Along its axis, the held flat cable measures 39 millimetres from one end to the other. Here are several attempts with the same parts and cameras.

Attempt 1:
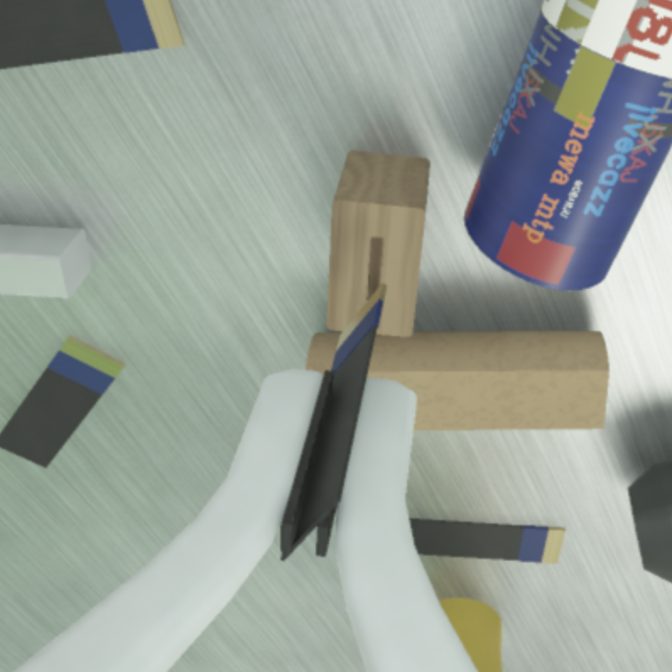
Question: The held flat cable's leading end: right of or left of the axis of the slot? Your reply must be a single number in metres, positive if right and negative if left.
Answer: -0.0006
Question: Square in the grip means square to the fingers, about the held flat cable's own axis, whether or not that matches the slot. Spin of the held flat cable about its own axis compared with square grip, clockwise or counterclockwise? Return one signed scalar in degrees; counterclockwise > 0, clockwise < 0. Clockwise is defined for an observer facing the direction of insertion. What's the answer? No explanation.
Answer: -28.6
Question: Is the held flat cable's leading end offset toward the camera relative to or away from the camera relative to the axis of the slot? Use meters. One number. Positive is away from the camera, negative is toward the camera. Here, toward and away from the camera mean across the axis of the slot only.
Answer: 0.0019
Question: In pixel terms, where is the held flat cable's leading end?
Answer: (363, 310)

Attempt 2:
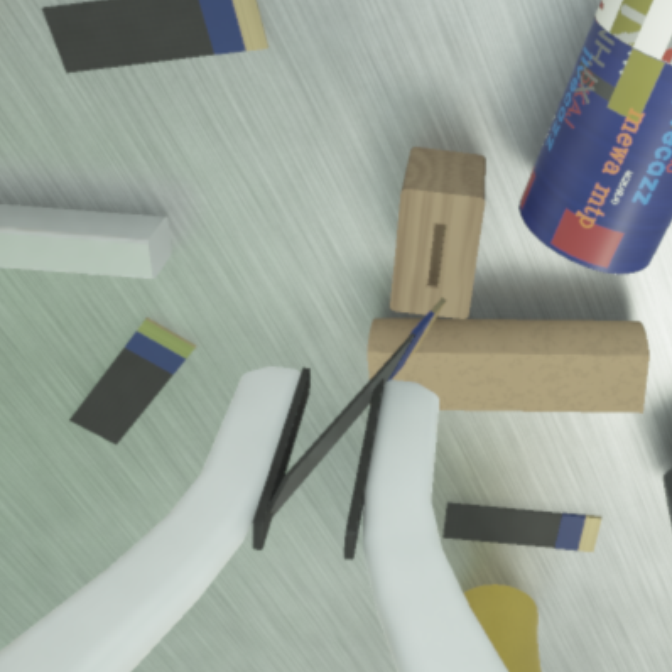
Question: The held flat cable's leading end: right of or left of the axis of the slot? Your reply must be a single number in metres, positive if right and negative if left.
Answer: 0.0001
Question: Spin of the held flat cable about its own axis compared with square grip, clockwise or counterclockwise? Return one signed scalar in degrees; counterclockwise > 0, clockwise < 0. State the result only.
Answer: -19.8
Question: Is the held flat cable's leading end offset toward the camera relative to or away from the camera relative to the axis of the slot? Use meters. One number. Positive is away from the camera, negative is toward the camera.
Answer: -0.0005
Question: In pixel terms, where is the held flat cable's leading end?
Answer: (428, 325)

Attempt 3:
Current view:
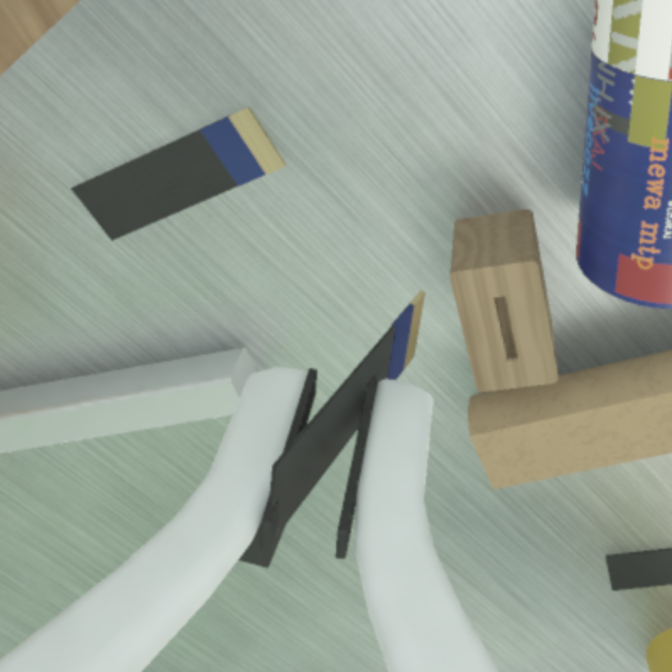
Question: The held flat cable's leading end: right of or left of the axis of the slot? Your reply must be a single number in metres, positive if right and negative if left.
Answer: -0.0146
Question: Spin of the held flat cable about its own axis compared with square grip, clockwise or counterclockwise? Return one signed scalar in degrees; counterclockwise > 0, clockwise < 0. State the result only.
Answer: -2.7
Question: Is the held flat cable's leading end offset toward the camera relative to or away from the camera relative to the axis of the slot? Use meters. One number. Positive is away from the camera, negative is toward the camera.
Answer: -0.0076
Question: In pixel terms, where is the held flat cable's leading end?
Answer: (417, 323)

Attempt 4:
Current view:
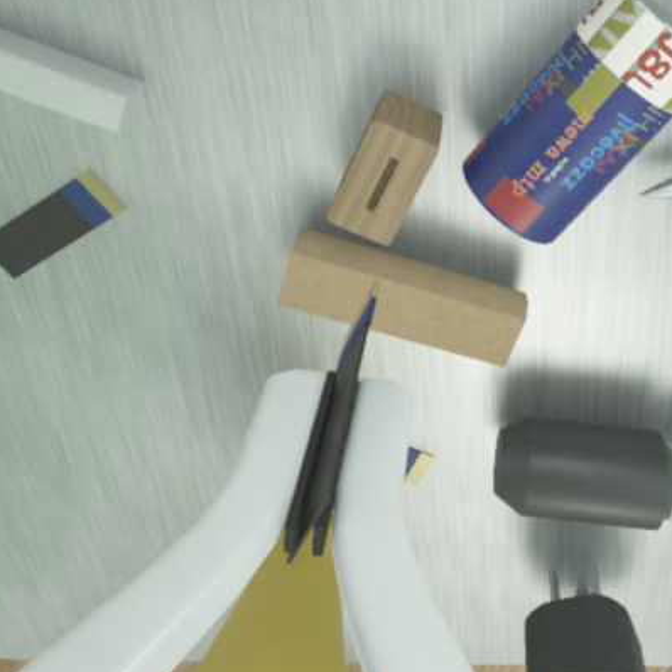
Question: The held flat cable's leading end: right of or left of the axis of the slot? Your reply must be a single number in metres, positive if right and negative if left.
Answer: 0.0024
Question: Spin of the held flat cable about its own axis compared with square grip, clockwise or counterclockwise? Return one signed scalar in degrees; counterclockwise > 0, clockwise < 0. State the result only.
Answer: -19.4
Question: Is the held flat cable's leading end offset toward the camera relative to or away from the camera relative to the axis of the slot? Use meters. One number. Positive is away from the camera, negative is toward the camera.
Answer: -0.0011
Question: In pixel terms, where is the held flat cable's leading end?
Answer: (362, 310)

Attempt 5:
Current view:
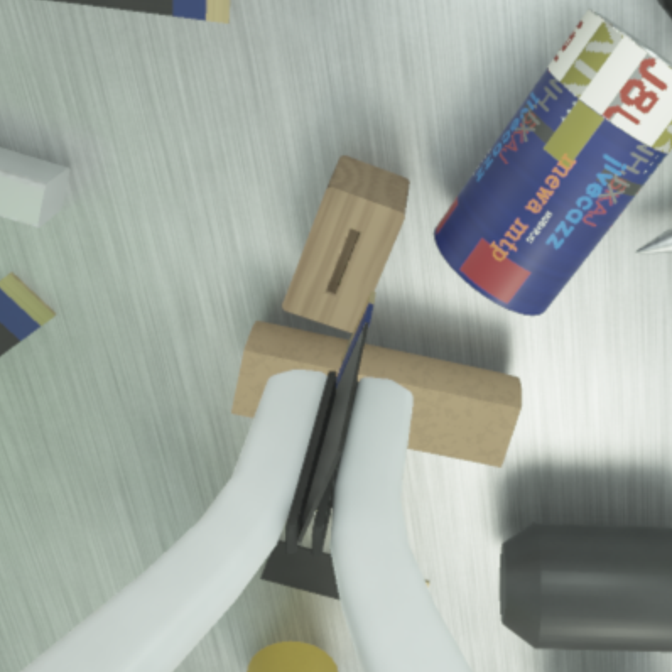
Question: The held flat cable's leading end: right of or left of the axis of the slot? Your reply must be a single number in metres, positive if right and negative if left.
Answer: 0.0053
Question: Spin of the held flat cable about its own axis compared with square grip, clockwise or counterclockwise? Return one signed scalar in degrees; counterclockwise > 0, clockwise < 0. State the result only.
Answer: -16.4
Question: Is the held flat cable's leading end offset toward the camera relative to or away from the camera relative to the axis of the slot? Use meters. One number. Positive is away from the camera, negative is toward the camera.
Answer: 0.0002
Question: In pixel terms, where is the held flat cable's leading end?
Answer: (359, 325)

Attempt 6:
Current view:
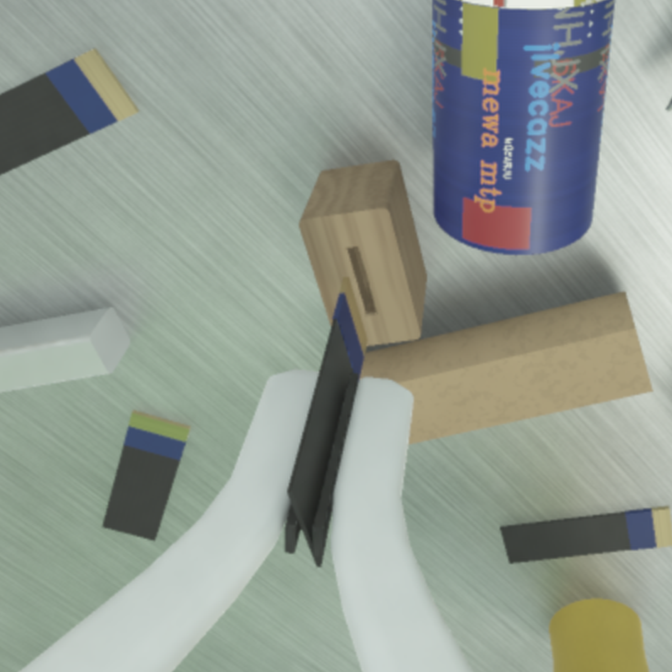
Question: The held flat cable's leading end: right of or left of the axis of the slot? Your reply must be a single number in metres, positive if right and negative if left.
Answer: 0.0001
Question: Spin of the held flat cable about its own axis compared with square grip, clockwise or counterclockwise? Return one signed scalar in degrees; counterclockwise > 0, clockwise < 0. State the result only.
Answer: 16.9
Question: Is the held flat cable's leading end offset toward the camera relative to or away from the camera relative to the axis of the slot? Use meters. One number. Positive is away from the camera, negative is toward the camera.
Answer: 0.0004
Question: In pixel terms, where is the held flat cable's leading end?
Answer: (355, 309)

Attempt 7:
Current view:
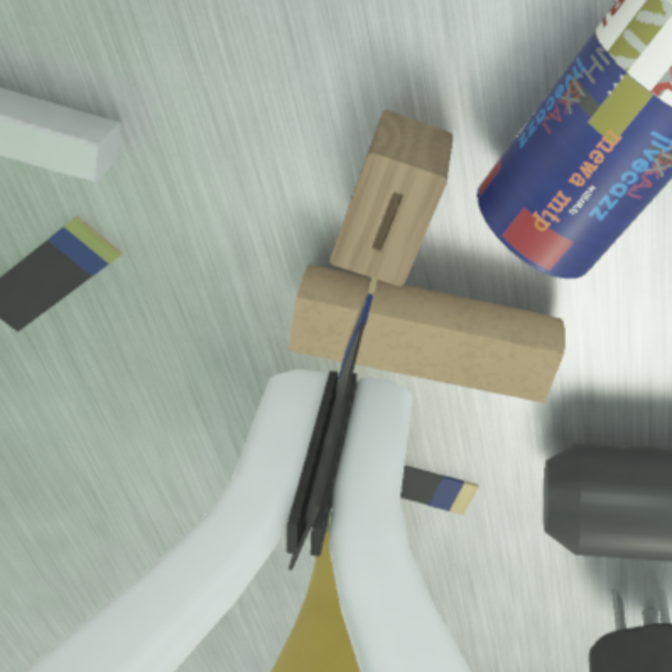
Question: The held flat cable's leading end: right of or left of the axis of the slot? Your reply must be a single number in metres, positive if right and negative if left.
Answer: -0.0003
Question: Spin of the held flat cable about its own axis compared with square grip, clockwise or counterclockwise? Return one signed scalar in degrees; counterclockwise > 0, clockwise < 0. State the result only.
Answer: -13.7
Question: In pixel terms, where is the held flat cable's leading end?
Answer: (363, 305)

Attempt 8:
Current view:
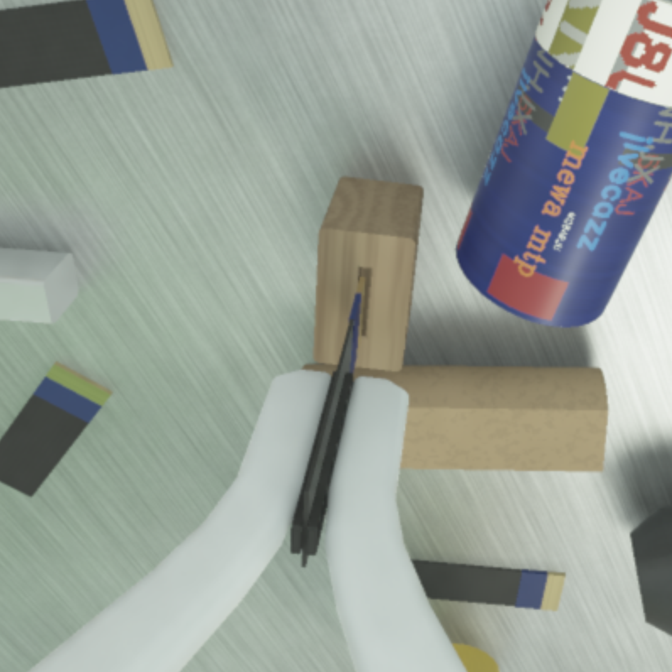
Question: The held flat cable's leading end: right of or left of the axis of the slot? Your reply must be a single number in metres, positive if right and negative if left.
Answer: 0.0000
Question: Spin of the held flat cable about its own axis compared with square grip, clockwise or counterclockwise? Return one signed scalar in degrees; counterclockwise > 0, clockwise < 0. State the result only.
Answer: 0.0
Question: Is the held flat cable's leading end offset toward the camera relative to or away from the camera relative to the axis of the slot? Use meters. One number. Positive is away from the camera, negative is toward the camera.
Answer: 0.0000
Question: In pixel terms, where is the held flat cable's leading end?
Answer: (360, 309)
